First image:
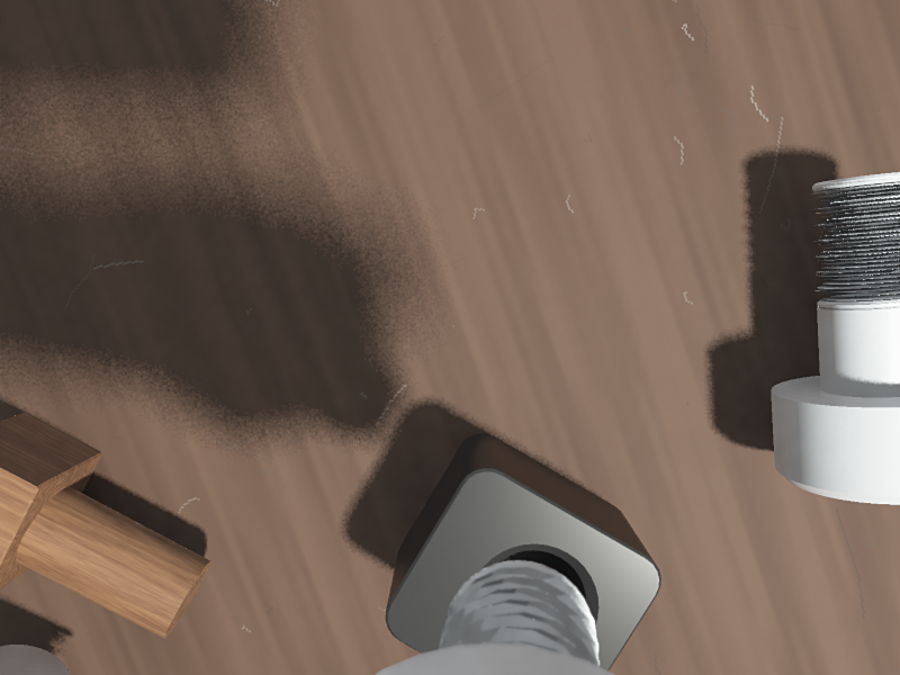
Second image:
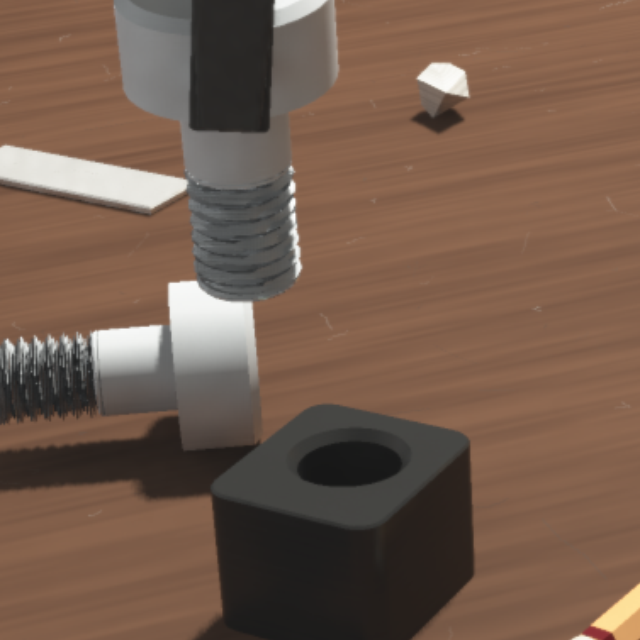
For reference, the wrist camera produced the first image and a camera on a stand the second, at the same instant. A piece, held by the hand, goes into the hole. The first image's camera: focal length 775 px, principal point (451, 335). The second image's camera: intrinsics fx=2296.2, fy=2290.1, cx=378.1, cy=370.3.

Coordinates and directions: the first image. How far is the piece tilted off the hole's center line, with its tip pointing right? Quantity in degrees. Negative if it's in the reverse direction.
+6.2

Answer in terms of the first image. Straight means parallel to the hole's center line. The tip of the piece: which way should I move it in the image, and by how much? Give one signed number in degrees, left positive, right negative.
6.2°

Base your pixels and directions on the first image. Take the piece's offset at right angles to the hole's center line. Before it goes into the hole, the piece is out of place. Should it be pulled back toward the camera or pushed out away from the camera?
Pushed out

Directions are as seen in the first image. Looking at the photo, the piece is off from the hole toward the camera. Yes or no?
Yes
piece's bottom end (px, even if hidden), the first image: (520, 628)
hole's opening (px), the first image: (533, 607)
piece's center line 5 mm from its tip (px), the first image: (519, 646)
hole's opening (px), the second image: (348, 456)
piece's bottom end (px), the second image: (248, 277)
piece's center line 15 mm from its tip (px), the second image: (242, 206)
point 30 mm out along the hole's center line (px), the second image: (339, 317)
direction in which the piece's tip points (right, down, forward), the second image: [0.05, 0.85, 0.53]
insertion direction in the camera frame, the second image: [0.05, 0.90, 0.44]
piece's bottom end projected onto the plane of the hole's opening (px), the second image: (265, 475)
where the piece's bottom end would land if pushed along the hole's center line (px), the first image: (502, 523)
